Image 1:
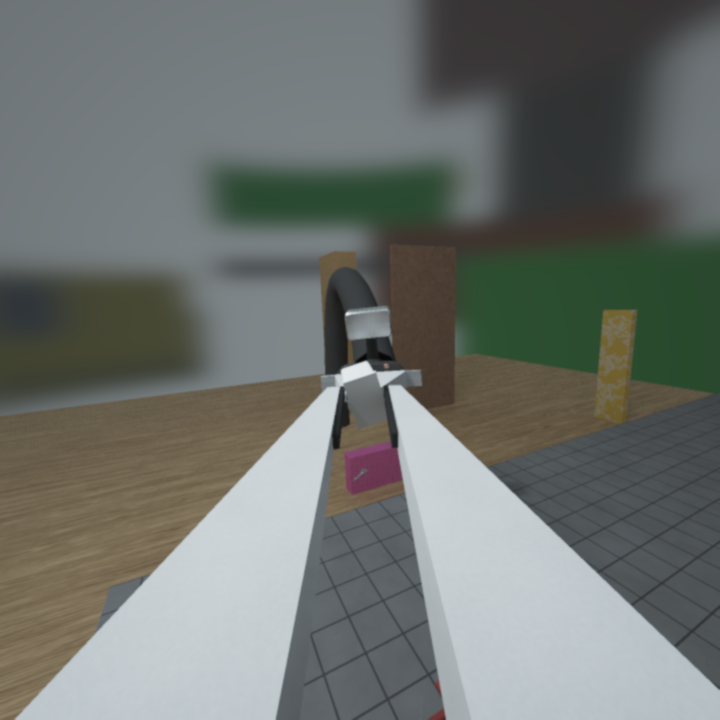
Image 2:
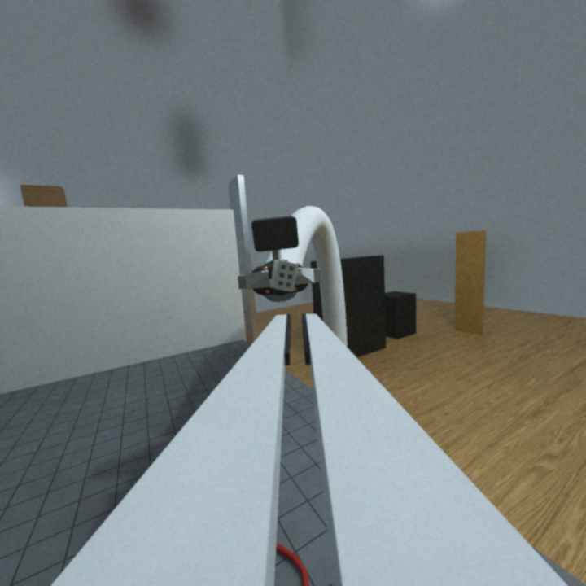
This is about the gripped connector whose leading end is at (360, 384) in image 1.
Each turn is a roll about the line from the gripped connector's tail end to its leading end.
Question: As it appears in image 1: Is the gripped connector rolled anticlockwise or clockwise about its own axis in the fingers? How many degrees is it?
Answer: Anticlockwise, 16°
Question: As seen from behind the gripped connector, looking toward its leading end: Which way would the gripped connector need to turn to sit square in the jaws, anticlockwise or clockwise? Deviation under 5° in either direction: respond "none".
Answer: Clockwise
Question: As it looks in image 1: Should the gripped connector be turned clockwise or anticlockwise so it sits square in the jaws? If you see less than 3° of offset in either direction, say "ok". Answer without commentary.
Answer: Clockwise
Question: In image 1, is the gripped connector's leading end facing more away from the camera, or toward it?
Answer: Away
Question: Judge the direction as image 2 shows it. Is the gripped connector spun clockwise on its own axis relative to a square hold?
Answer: Yes
